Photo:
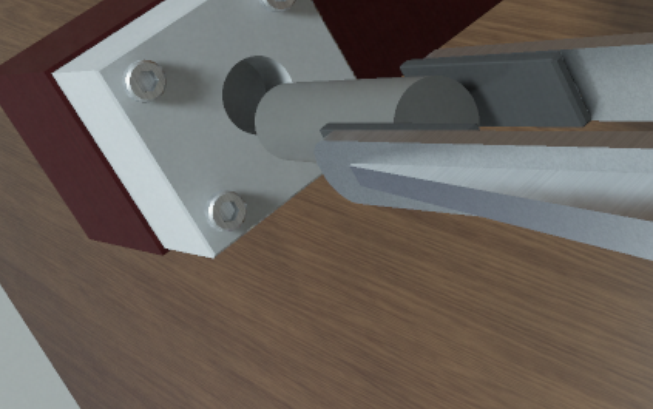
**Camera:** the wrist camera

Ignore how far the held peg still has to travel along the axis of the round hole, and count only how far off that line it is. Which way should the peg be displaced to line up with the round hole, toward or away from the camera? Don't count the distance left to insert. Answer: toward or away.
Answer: away
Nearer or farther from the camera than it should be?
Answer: nearer
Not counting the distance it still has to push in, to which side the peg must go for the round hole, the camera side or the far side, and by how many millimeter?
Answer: To the far side, 3.3 mm.
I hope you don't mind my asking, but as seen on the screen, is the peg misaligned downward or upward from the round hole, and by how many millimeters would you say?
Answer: Downward, 4.2 mm
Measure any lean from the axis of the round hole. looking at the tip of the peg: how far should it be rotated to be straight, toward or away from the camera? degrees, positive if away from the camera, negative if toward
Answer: -5.1°
